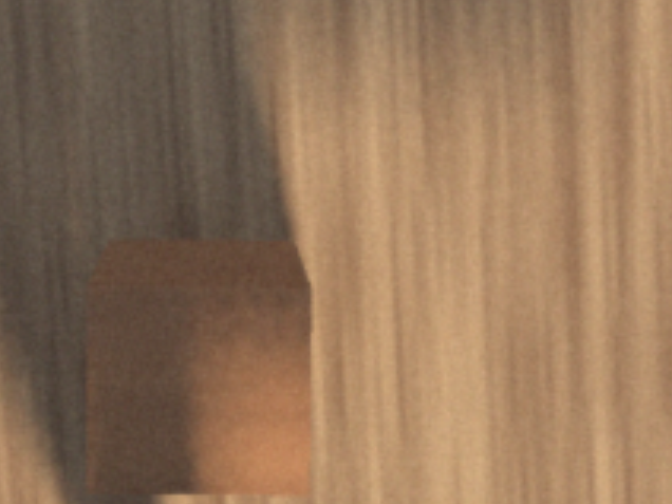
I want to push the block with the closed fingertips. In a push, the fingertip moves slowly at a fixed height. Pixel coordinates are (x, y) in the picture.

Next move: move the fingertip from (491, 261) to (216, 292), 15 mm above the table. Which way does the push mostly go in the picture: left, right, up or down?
left

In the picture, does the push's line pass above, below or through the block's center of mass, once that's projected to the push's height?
Above it

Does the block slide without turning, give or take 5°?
No.
